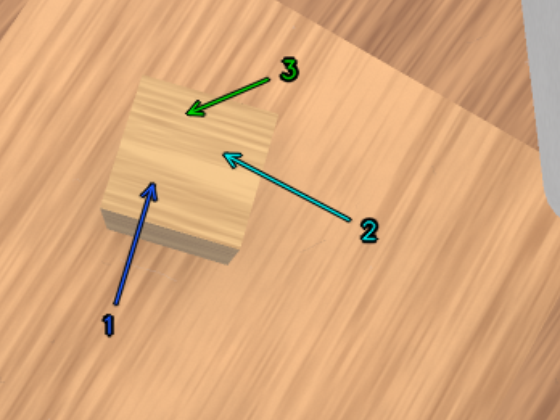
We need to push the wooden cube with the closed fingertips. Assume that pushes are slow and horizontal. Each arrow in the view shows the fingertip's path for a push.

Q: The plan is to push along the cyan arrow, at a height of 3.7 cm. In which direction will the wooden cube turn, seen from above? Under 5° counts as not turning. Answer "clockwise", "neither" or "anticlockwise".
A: anticlockwise
